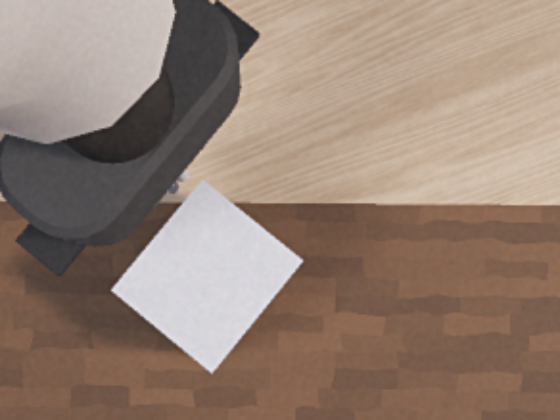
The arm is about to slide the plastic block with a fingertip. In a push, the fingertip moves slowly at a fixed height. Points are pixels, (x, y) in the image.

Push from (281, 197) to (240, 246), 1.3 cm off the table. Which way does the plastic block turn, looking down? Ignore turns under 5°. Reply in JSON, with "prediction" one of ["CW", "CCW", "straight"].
{"prediction": "straight"}
